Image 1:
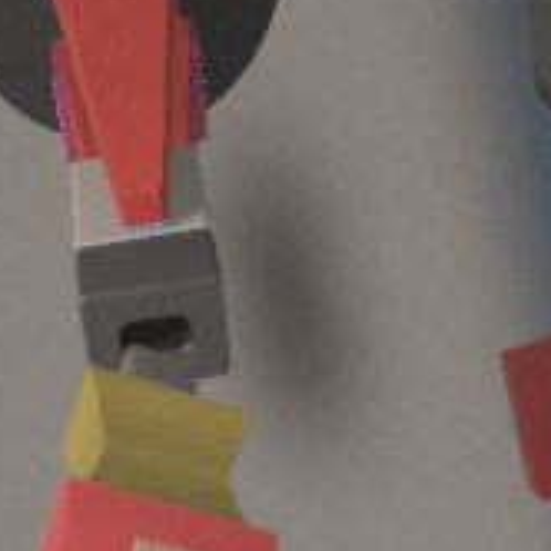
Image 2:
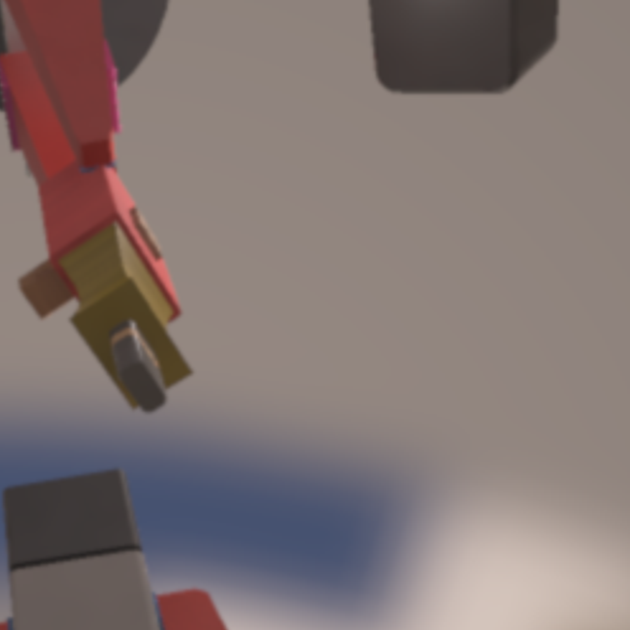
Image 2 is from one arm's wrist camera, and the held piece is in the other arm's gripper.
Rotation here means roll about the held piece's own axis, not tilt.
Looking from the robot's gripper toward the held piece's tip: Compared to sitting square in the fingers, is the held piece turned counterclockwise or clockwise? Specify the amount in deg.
25° clockwise

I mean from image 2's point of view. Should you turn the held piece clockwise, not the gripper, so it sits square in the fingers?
Yes
